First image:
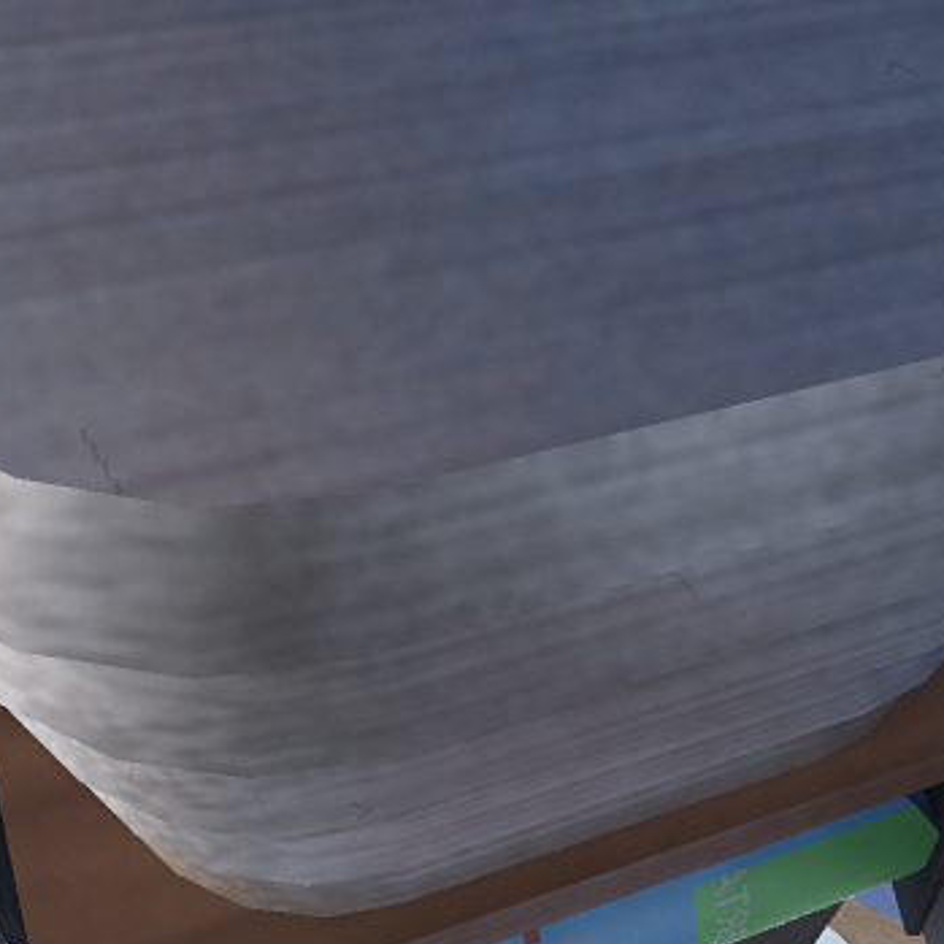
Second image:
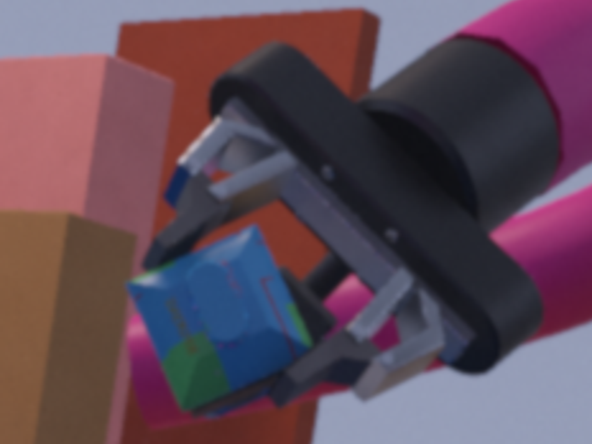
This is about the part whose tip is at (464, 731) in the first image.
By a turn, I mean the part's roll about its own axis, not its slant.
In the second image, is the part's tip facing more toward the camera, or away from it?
toward

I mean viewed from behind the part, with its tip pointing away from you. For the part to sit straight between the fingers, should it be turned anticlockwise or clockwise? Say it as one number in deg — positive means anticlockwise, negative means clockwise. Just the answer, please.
-19

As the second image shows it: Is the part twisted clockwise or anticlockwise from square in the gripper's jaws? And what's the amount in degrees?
19 degrees clockwise

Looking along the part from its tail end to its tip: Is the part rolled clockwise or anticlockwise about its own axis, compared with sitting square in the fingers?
anticlockwise

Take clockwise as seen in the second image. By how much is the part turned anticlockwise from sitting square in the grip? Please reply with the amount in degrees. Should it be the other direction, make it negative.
-19
